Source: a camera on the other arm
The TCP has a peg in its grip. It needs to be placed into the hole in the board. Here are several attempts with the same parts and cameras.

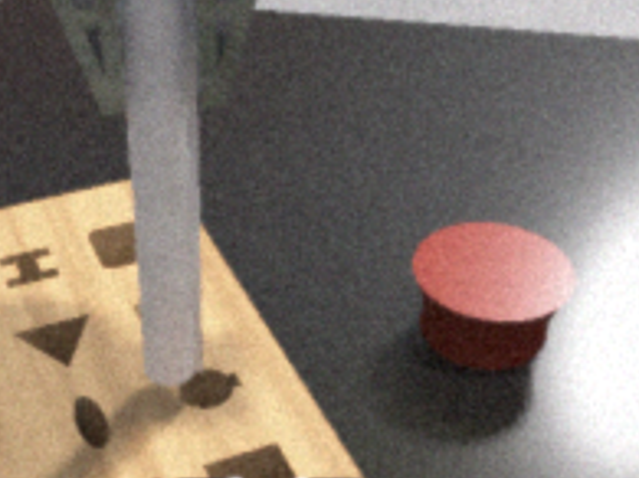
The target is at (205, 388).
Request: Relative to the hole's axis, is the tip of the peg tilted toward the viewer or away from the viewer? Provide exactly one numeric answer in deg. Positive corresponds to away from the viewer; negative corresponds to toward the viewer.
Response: -3

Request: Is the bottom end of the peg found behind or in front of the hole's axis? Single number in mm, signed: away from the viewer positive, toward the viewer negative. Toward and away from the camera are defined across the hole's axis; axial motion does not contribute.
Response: 1.9

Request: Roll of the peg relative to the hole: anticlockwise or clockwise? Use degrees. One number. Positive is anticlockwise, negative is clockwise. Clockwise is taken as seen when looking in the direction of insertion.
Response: -16
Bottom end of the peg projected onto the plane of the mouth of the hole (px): (170, 384)
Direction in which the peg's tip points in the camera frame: [-0.01, 0.79, 0.61]

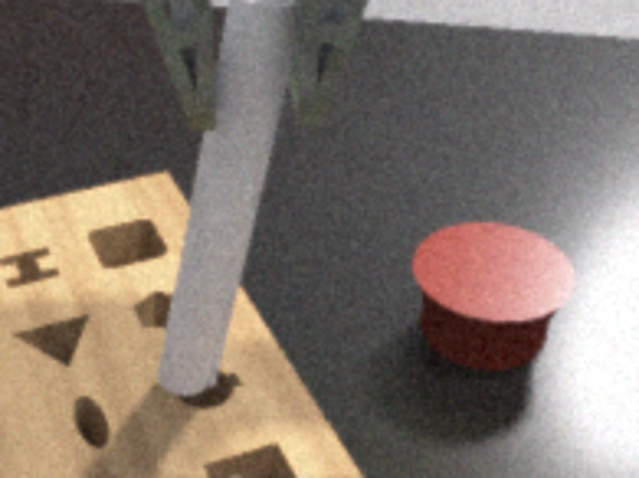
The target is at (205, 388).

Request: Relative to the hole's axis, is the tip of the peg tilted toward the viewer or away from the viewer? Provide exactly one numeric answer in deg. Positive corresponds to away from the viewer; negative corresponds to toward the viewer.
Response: -3

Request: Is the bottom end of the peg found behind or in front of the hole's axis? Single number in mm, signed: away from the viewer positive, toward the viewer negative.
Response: 1.6

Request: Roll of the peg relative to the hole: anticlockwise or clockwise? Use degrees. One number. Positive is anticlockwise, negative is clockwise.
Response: -18
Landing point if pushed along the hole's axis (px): (182, 384)
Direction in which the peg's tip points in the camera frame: [-0.20, 0.79, 0.58]

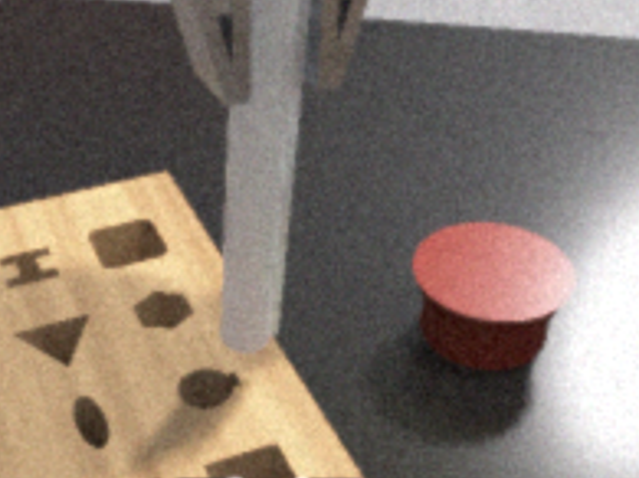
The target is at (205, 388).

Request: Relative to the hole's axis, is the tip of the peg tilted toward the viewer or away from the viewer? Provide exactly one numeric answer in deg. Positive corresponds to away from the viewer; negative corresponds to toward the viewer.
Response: 5

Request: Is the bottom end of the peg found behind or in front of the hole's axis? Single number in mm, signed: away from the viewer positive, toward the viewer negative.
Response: 8.9

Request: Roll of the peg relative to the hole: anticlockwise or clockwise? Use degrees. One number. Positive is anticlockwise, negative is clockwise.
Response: -7
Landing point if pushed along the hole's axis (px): (245, 358)
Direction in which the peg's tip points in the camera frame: [-0.05, 0.70, 0.72]

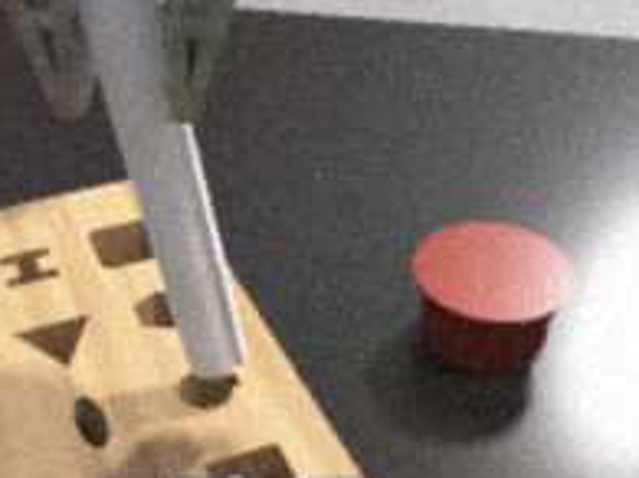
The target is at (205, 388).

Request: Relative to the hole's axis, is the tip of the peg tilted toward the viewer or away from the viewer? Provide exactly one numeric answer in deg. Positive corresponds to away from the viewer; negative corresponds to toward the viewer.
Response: 3

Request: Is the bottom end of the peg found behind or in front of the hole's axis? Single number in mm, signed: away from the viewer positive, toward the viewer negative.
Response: -2.3

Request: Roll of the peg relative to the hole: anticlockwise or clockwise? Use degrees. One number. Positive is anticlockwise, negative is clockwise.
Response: -34
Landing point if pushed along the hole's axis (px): (215, 395)
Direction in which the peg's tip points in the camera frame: [0.17, 0.70, 0.69]

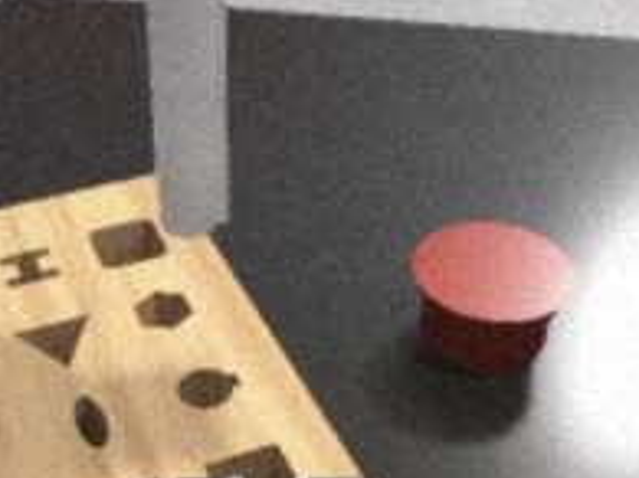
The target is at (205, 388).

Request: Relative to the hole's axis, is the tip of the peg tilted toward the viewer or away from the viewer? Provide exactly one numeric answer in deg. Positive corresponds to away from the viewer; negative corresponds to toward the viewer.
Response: 1

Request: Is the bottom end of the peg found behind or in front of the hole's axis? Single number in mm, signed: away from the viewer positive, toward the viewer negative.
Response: -1.7

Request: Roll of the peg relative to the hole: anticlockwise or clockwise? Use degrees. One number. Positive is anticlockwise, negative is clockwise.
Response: -13
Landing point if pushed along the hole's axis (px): (198, 394)
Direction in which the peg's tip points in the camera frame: [-0.01, 0.74, 0.67]

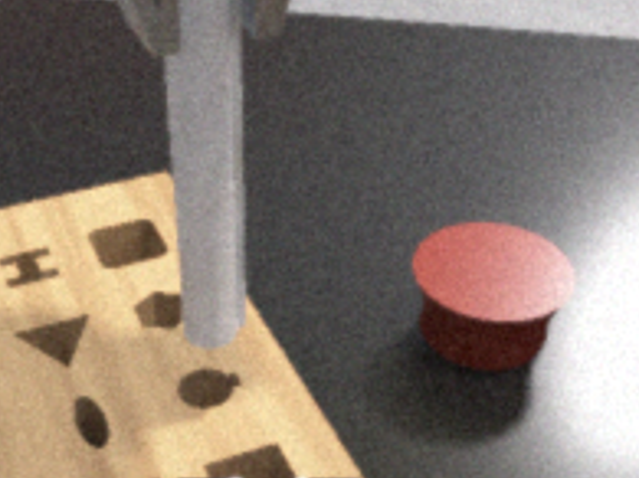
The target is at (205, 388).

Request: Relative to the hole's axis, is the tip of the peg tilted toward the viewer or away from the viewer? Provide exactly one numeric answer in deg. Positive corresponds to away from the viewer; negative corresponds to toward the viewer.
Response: 0

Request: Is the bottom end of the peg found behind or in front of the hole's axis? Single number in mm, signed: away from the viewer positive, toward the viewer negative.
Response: -3.7

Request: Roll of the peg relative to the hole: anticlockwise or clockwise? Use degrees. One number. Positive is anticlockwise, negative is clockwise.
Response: 0
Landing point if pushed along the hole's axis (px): (213, 400)
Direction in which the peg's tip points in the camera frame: [0.01, 0.76, 0.65]

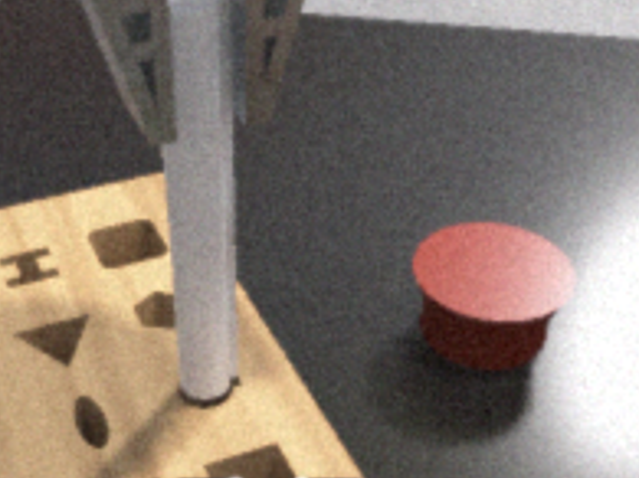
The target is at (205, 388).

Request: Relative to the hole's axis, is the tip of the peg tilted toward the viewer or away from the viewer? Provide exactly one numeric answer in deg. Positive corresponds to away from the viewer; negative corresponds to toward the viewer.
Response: 0

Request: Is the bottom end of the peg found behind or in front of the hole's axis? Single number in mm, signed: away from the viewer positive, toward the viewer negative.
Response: 0.0

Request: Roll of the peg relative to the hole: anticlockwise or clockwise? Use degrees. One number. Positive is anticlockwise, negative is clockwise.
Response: 0
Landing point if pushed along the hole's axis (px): (205, 388)
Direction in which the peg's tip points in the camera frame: [0.01, 0.76, 0.65]

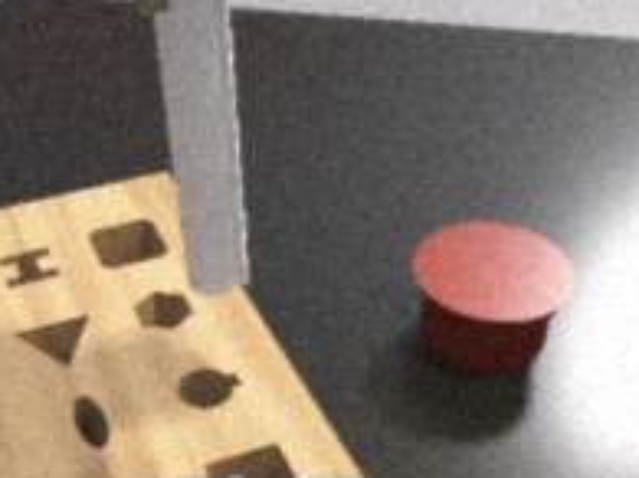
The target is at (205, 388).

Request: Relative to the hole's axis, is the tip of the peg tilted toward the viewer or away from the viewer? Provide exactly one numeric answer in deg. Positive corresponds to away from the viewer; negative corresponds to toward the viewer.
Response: 1

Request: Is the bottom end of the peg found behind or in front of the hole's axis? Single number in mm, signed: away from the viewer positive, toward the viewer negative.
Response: 7.7

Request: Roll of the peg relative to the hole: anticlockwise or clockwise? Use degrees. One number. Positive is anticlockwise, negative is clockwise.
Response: -29
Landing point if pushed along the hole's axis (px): (216, 363)
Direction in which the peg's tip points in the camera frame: [0.05, 0.75, 0.66]
